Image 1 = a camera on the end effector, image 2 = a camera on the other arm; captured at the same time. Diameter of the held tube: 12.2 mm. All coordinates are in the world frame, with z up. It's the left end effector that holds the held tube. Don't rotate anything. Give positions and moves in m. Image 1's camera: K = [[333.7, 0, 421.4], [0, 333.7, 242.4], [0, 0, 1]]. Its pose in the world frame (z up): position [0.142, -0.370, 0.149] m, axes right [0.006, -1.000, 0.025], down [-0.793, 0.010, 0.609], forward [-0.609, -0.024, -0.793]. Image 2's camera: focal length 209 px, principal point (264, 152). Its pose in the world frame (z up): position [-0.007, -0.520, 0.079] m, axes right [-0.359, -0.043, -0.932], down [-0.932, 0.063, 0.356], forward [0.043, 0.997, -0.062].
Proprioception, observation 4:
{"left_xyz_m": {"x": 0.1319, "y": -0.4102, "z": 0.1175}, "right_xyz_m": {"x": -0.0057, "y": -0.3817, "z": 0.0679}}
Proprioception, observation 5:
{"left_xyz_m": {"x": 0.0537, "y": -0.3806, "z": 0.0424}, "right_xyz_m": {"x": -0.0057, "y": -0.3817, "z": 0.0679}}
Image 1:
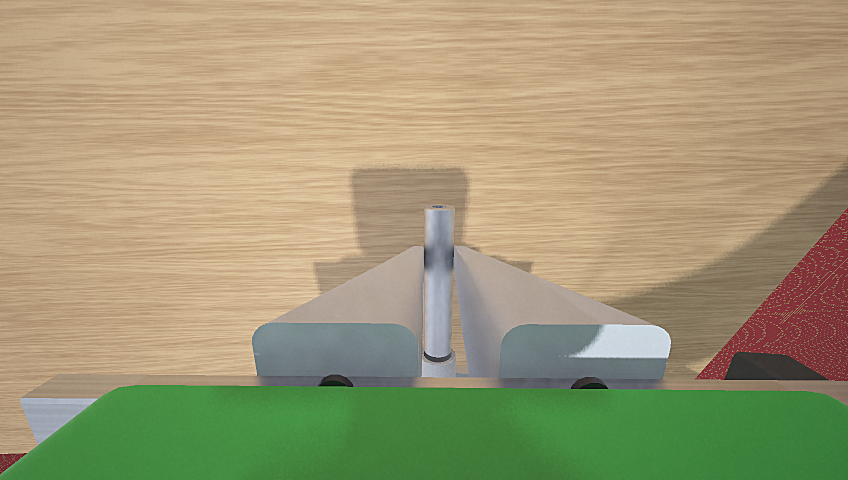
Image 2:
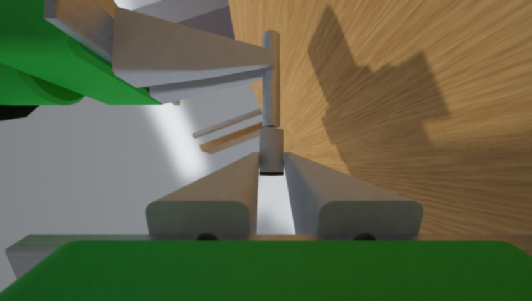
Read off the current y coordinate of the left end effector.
-0.3806 m

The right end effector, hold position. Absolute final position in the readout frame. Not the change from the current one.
{"x": -0.0057, "y": -0.3817, "z": 0.0679}
